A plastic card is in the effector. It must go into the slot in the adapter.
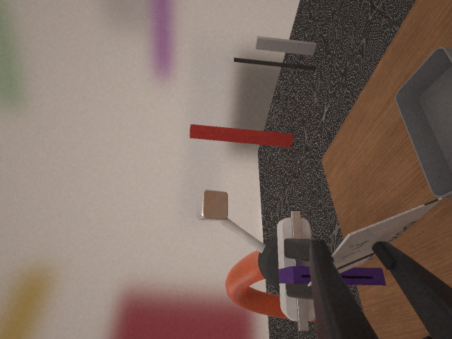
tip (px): [339, 272]
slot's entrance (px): [337, 276]
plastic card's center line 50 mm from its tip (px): [366, 245]
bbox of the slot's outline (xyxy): [301, 274, 372, 278]
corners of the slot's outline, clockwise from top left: [301, 274], [372, 276], [372, 278], [302, 277]
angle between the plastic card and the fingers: 66°
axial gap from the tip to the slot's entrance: 9.6 mm
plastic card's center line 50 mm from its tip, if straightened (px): [377, 269]
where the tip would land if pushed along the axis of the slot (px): [334, 272]

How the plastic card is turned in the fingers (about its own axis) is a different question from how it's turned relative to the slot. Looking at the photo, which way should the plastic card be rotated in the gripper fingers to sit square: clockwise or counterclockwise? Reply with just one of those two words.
clockwise

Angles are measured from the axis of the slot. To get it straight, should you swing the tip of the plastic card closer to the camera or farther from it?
closer

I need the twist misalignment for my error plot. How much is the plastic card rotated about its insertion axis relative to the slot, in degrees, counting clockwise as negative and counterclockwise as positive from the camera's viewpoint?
21°

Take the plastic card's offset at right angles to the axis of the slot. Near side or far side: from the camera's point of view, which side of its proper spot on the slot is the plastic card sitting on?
Near side

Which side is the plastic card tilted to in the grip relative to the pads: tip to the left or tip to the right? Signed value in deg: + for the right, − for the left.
4

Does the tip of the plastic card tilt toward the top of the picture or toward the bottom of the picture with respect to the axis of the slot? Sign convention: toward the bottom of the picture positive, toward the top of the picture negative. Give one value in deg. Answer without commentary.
15

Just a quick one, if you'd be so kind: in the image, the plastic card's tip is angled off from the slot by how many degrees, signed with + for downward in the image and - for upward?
+15°
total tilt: 15°
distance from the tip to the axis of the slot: 3.1 mm
